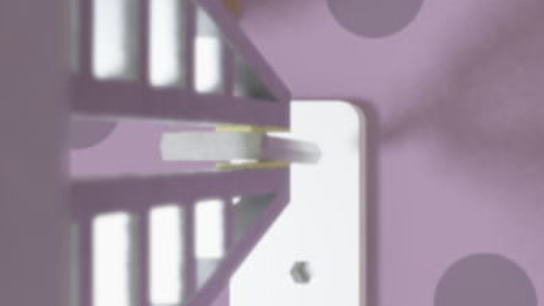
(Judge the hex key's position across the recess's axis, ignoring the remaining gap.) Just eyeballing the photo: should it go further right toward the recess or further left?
It should go further left.
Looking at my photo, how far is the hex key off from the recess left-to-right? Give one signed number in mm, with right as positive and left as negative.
+4.7 mm
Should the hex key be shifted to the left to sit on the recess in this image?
Yes
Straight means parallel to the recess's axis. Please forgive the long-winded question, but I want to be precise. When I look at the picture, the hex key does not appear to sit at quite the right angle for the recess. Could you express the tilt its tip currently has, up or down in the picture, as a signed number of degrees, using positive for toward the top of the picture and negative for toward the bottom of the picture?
-2°
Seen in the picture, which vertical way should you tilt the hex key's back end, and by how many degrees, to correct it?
Down, 2°
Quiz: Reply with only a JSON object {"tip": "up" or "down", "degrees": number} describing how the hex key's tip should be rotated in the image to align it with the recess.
{"tip": "up", "degrees": 2}
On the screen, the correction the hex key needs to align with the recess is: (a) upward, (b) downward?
(b) downward
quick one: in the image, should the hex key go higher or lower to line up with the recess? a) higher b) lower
b
